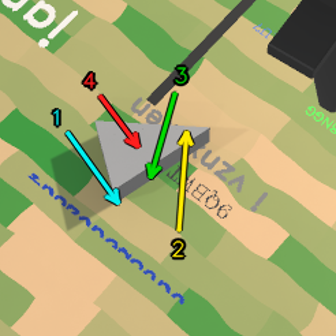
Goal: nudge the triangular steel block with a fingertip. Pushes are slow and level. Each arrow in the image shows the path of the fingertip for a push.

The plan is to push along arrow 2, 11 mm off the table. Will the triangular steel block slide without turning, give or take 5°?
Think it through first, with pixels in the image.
The push goes from (179, 229) to (186, 132).
In the image, it goes mostly up.
The center of mass is at (140, 152).
The push's line passes right of the center of mass.
Pushing up, right of the center of mass, turns it counterclockwise.
Answer: No.
